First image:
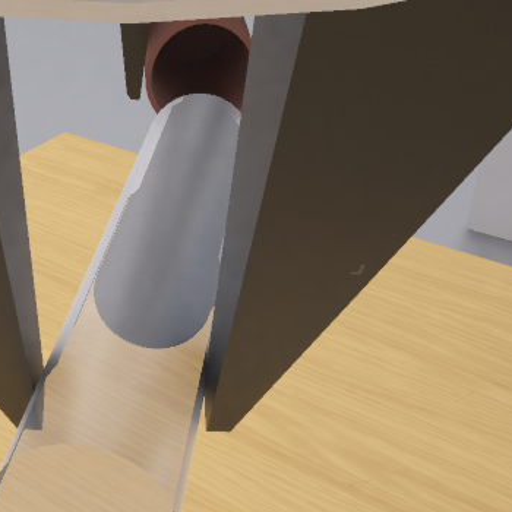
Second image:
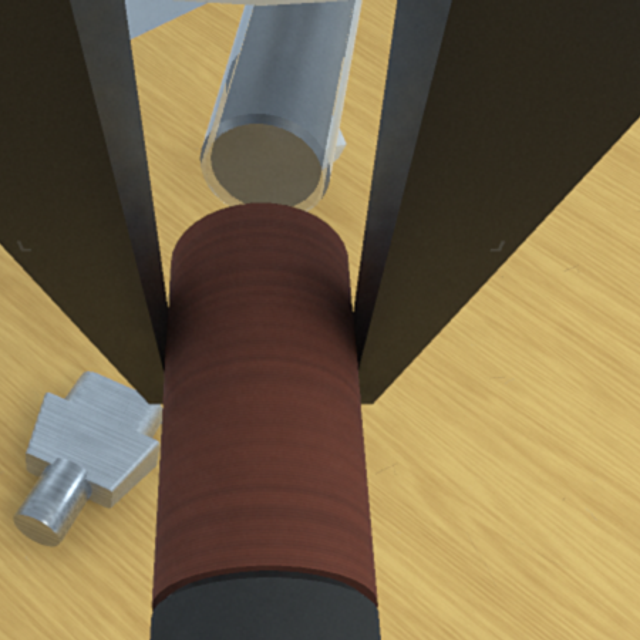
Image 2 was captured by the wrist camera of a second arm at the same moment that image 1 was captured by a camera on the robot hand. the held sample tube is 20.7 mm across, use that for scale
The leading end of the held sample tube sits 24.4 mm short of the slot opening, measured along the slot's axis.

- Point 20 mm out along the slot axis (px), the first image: (208, 111)

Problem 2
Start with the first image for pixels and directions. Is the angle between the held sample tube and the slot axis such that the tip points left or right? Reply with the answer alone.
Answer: Right

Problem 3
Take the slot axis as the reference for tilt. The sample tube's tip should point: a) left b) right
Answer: a
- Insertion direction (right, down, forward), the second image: [0.01, 0.85, -0.52]
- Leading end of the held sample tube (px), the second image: (263, 174)
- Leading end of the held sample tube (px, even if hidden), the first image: (200, 145)
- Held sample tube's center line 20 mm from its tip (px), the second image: (282, 94)
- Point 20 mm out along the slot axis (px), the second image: (258, 167)
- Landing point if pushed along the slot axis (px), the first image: (193, 102)

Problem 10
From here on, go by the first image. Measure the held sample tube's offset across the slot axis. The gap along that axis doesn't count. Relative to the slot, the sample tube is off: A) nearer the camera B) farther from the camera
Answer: B

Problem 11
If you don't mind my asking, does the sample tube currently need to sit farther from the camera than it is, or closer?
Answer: closer

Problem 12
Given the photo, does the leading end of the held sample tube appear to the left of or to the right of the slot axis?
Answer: Left

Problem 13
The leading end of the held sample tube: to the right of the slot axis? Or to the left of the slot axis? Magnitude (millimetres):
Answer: 2.6 mm left
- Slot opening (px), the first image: (202, 77)
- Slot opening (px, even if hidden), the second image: (259, 268)
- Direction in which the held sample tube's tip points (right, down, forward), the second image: [-0.16, 0.83, -0.54]
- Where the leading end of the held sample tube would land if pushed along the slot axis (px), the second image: (266, 294)
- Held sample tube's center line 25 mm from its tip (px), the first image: (183, 199)

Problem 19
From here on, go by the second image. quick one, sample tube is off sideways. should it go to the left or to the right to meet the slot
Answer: to the left

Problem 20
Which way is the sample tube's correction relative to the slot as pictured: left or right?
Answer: Left
